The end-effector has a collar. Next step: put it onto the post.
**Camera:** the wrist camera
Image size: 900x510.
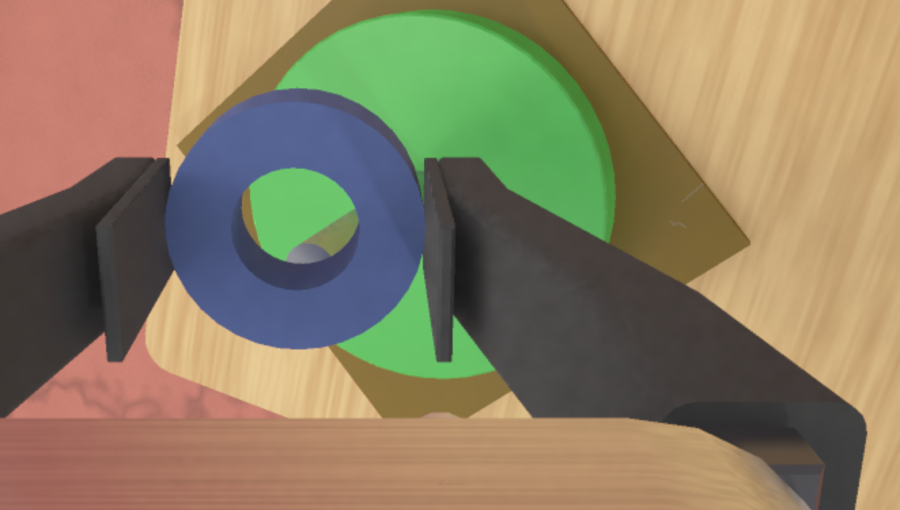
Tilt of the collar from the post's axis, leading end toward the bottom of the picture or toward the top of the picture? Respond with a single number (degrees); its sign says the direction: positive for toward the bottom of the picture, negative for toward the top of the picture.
-1
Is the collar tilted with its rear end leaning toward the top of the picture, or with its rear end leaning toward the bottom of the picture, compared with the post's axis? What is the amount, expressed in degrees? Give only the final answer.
1° down
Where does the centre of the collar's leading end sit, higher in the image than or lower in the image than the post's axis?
higher
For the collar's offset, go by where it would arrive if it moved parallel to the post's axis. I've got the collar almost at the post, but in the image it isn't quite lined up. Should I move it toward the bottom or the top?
bottom
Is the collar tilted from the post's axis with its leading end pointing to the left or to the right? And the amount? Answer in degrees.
21° left
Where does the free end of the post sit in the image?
[310, 270]
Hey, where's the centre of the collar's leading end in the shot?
[301, 207]
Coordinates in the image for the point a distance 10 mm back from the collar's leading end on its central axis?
[296, 225]
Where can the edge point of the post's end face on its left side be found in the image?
[285, 267]
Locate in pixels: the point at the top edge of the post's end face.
[310, 243]
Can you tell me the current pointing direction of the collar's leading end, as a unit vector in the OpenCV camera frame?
[0.00, -0.28, 0.96]
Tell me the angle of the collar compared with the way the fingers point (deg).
0
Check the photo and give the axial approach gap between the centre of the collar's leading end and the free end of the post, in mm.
7.6
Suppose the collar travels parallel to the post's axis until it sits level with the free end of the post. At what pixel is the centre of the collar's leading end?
[319, 197]
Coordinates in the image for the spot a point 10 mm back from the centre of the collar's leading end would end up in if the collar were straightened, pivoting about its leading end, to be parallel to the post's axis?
[274, 222]
